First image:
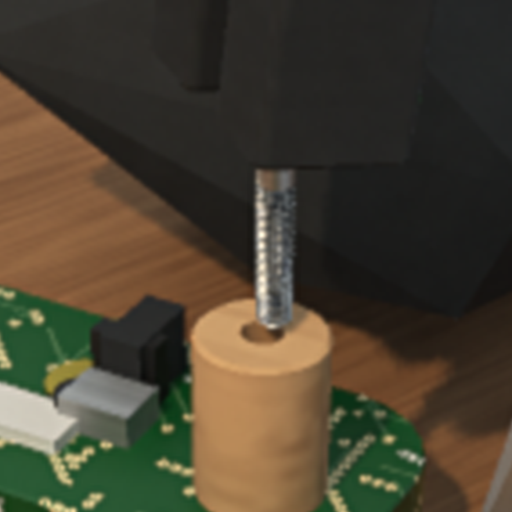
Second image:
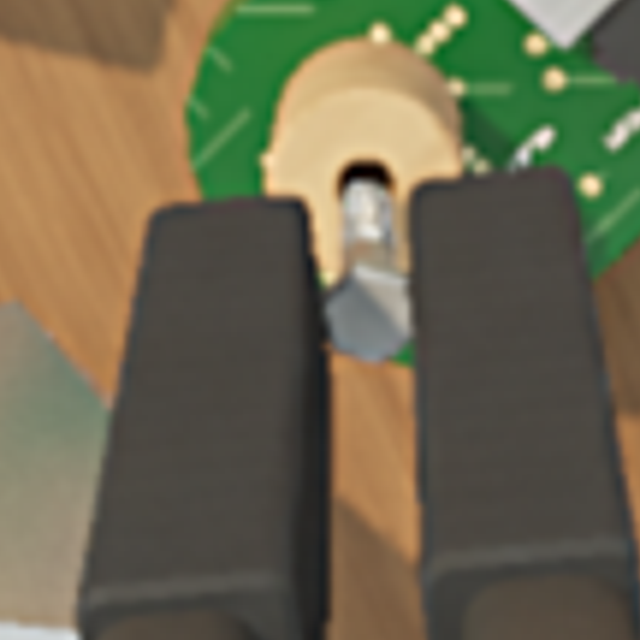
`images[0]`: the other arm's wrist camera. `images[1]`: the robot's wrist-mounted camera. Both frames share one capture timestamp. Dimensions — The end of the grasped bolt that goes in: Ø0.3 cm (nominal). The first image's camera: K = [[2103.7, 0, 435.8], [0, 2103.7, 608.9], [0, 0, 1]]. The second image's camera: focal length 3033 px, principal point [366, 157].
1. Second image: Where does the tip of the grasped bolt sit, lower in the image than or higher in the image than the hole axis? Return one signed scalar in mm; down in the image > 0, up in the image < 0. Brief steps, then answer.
Tip at [365, 207], hole at [365, 186]
Gap along the axis ≈ 1.1 mm
Pushed straight in, it lands at [366, 202]
Its miss has a component of 16.0 px down in the image
Scale that way ≈ 16.57 px/mm
Offset = 16.0 / 16.57 = 1.0 mm
=> +1.0
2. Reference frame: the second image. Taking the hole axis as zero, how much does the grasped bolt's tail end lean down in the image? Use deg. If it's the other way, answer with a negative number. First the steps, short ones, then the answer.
Tip at [365, 207]
20 mm back along its center line: [369, 303]
If it were straight, that would be at [360, 302]
The difference has a component of 0.8 px down in the image
At about 18.57 px/mm, that's 0.8 / 18.57 = 0.0 mm
Its tail end leans asin(0.0 / 20) = 0° that way
=> 0
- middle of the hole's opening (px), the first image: [262, 332]
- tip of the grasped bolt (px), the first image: [273, 318]
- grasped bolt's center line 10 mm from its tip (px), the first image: [275, 207]
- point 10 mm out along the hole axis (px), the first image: [263, 223]
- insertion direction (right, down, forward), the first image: [-0.06, 0.78, 0.63]
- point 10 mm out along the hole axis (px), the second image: [362, 229]
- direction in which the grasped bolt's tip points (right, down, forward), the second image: [-0.01, -0.23, 0.97]
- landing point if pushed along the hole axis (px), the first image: [273, 330]
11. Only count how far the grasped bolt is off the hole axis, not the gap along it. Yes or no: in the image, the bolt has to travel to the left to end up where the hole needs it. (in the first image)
Yes
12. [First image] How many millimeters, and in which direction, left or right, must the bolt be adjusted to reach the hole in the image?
0.9 mm, left
